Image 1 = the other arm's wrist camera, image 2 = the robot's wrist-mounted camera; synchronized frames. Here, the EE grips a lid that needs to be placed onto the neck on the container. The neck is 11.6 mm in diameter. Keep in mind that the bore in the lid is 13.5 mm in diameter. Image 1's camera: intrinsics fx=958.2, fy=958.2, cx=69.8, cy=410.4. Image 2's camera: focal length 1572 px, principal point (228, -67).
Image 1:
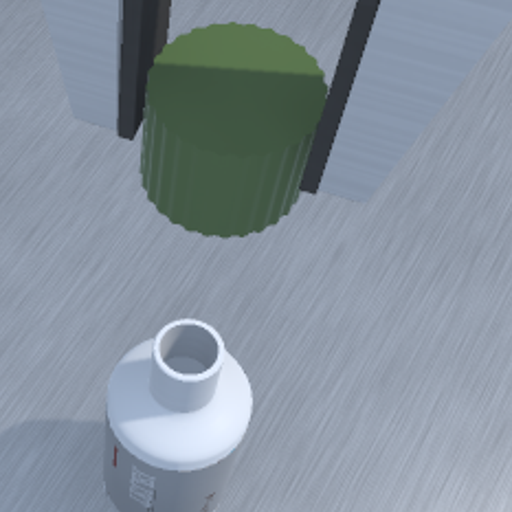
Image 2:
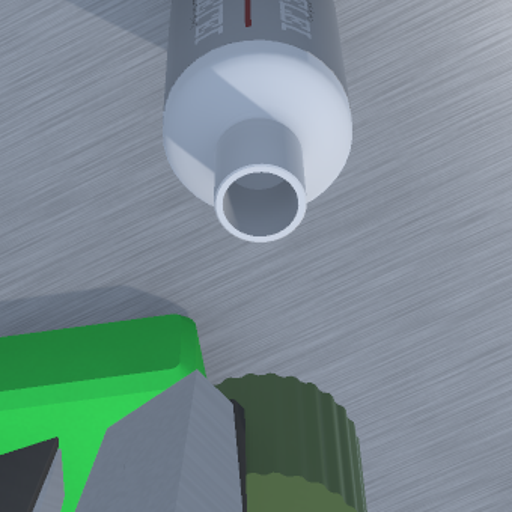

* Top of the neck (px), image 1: (188, 349)
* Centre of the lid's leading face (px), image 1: (221, 172)
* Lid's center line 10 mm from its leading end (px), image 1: (232, 111)
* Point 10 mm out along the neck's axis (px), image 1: (195, 315)
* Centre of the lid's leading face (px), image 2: (262, 451)
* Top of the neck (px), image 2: (260, 204)
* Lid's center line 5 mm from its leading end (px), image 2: (263, 487)
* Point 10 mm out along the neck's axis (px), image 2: (262, 251)
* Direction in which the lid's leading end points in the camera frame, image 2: [0.00, -0.40, 0.92]
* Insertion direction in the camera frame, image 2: [0.00, -0.40, 0.92]
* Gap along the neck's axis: 43.4 mm
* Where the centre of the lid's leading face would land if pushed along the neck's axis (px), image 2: (253, 207)
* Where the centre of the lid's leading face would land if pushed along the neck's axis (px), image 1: (186, 353)
